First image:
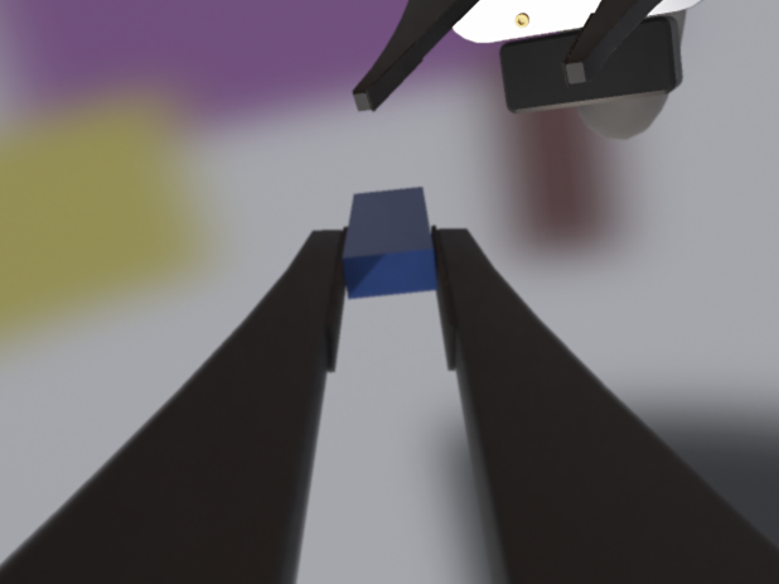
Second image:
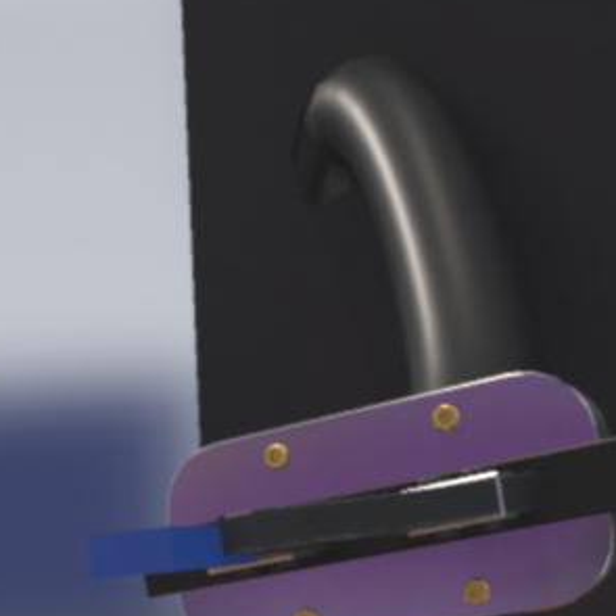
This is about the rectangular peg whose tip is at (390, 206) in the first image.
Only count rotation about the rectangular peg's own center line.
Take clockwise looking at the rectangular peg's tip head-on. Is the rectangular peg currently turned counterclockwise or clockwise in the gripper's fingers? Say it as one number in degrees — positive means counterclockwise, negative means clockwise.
-6
